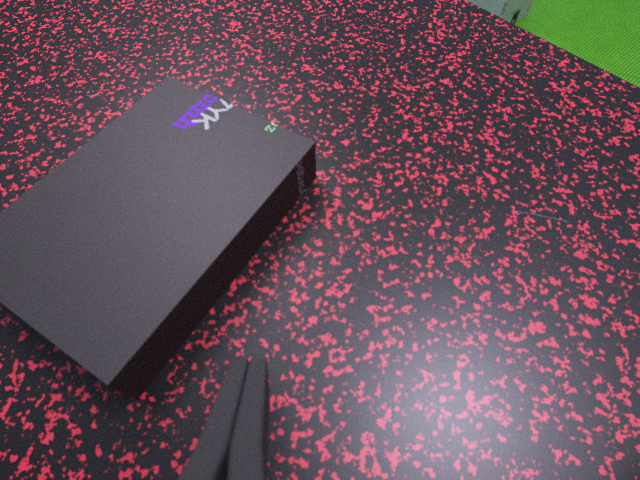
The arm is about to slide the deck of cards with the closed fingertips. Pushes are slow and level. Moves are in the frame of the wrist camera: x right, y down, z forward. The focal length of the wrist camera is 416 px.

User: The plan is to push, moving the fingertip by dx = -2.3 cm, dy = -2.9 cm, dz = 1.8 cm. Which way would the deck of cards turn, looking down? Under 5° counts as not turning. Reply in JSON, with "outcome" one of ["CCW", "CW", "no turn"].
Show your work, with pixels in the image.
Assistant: The push goes from [251, 380] to [183, 261].
In the image, it goes mostly up.
The center of mass is at [155, 212]. Projected to the push's height, it's at [158, 217].
The push's line passes through the center of mass.
Pushing up, through the center of mass, slides it with almost no turn.
Answer: {"outcome": "no turn"}

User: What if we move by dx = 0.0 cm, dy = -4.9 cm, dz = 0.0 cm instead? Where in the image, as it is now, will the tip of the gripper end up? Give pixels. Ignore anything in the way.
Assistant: [251, 183]
